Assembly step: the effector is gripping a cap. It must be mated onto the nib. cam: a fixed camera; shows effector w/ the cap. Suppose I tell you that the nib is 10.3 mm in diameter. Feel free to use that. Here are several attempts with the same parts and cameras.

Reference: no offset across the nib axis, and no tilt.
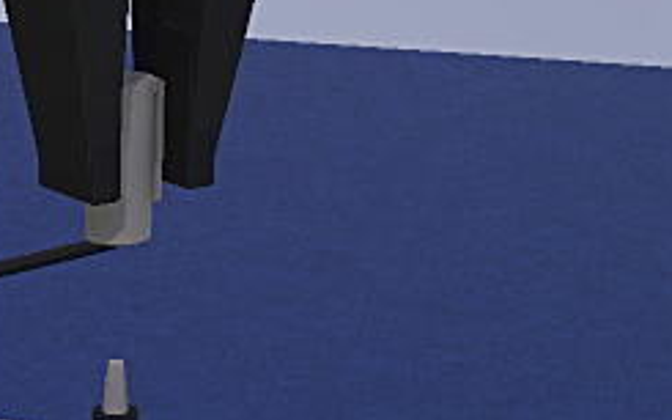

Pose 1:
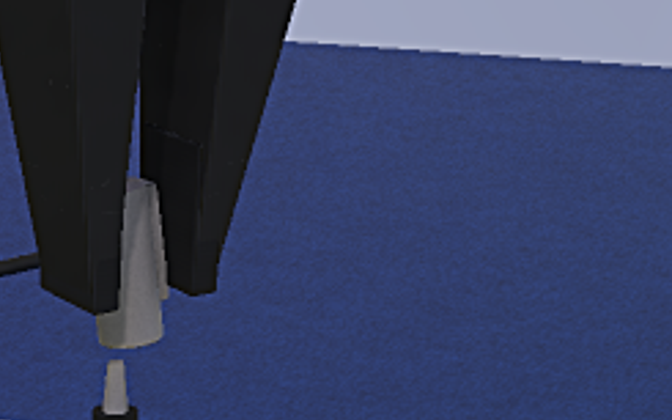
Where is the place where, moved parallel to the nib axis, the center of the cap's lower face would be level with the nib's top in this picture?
[131, 356]
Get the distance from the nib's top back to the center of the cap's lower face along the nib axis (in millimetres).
3.8 mm
